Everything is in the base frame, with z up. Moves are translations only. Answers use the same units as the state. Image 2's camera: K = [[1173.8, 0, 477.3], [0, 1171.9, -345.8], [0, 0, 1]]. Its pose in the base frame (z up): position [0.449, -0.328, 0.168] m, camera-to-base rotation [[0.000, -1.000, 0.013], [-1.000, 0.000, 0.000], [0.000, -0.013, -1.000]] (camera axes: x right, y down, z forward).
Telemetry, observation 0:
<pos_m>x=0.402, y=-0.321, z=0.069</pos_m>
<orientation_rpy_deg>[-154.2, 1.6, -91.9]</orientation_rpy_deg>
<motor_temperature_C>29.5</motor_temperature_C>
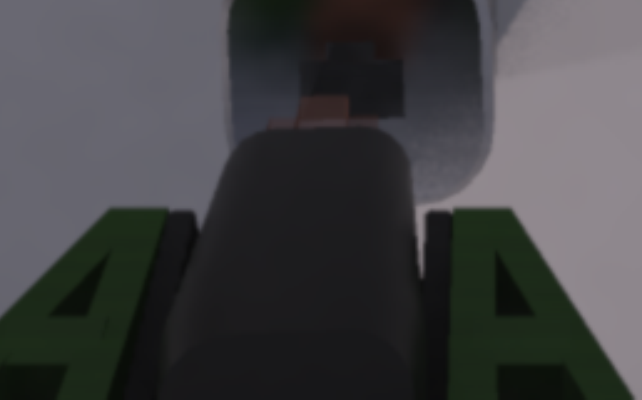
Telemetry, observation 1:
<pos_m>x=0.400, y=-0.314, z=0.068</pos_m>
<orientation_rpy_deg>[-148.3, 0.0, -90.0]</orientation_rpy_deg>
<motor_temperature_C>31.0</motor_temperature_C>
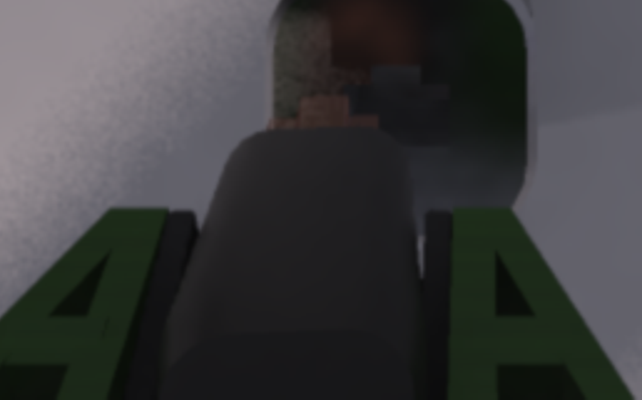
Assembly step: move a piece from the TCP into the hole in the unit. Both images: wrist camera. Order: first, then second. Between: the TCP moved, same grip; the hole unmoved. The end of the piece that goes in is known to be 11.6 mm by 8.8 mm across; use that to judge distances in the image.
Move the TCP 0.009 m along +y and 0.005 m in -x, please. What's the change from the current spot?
x=-0.005, y=0.009, z=0.000
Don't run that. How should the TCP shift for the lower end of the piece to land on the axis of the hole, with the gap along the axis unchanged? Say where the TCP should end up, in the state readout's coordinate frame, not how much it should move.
x=0.399, y=-0.321, z=0.068
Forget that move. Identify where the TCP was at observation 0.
x=0.402, y=-0.321, z=0.069
